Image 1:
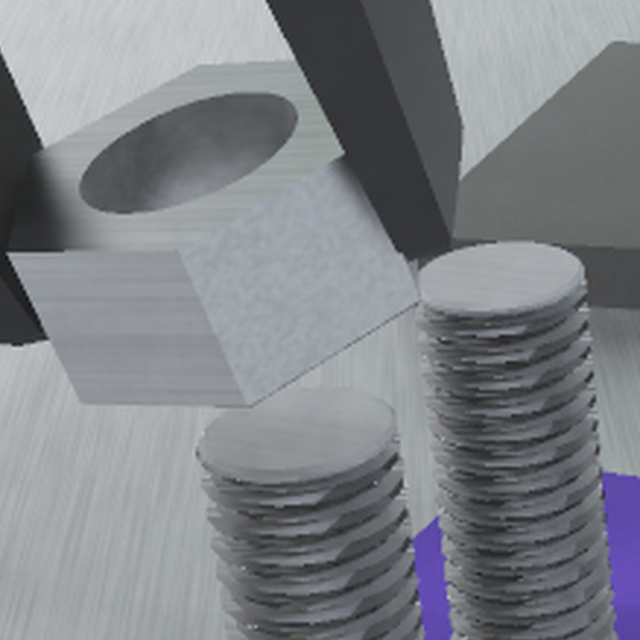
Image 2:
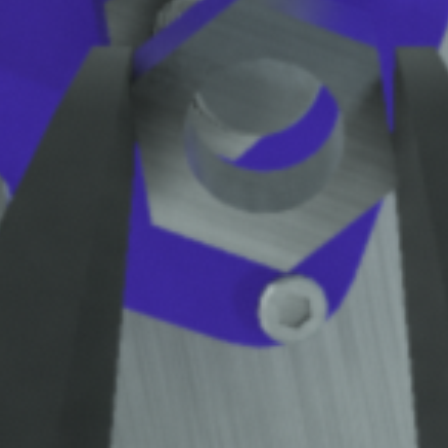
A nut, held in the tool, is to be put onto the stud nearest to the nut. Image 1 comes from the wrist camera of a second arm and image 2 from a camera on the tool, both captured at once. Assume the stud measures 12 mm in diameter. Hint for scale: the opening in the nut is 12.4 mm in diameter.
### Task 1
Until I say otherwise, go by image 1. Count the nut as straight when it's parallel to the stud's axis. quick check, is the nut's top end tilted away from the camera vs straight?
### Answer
no
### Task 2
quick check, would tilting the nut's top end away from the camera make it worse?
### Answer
no
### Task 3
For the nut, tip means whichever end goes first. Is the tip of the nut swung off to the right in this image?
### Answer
Yes.
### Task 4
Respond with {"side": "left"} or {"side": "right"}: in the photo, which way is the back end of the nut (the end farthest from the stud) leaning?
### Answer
{"side": "left"}
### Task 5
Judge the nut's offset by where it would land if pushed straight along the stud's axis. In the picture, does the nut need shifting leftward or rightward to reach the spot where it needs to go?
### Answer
It needs shifting rightward.
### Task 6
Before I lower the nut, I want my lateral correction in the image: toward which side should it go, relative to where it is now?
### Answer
The right.
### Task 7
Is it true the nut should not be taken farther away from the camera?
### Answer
No
